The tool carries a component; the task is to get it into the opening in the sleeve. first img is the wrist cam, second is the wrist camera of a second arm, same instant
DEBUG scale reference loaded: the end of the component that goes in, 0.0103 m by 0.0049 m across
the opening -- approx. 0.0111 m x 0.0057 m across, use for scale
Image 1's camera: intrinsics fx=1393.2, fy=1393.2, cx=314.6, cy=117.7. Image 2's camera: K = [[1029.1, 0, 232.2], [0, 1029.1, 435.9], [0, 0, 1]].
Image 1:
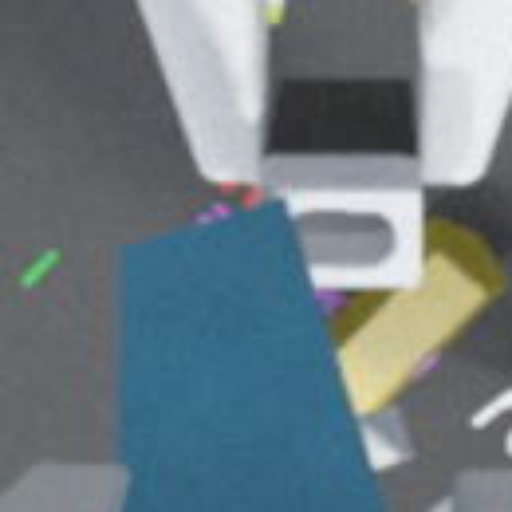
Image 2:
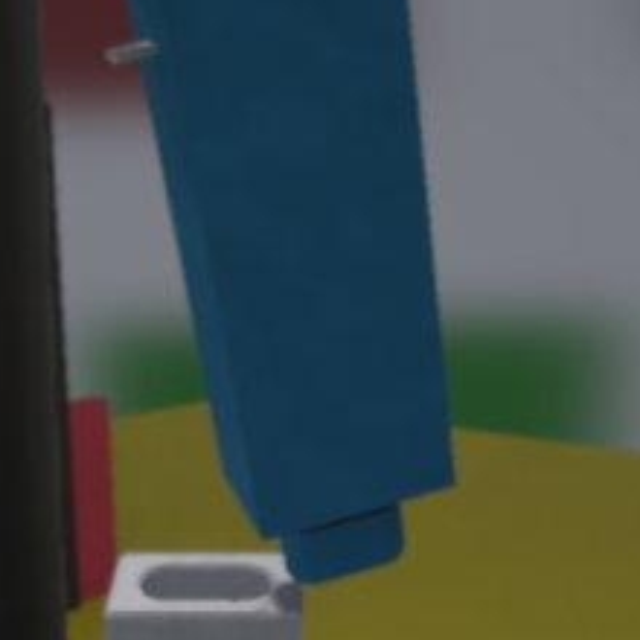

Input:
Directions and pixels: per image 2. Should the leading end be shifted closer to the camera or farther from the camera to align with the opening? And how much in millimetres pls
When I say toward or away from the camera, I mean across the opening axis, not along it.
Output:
closer, 1 mm

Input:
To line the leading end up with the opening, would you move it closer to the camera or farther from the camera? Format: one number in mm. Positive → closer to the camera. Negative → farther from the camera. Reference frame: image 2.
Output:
+1

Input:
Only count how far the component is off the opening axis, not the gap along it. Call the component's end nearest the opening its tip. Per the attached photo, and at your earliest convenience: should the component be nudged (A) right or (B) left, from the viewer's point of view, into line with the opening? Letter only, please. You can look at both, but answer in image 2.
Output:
B

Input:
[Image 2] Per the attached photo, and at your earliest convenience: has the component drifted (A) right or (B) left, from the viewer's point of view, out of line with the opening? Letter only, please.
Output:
A

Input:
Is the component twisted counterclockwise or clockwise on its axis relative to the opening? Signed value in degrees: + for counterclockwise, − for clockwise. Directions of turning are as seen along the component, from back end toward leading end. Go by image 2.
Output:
+16

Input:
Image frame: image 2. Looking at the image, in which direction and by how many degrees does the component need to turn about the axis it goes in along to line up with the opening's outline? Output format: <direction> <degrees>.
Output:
clockwise 16

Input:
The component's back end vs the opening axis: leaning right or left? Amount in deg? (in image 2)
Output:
left, 9 degrees

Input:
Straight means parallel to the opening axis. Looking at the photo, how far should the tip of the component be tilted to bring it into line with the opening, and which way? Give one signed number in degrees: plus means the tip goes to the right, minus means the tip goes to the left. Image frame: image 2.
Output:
-9°

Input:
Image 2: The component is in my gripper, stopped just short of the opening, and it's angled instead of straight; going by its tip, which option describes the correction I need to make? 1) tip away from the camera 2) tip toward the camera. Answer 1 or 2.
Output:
2

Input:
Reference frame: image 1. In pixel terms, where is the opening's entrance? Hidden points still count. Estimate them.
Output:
(339, 238)

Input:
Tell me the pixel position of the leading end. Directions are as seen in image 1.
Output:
(218, 251)

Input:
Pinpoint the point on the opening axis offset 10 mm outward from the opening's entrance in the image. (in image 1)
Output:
(337, 285)

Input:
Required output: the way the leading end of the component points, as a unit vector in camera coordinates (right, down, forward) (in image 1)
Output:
[-0.13, -0.28, 0.95]

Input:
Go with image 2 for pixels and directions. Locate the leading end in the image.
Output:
(345, 560)

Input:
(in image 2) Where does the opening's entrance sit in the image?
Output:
(206, 581)

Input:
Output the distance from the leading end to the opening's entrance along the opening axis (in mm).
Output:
2 mm

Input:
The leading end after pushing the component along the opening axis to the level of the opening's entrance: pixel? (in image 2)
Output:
(345, 578)

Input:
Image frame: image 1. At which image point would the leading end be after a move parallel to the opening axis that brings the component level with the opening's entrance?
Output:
(220, 243)

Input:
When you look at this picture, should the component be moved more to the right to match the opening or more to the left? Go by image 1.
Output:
right

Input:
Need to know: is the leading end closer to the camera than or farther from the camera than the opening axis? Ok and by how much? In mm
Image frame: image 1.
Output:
farther, 2 mm
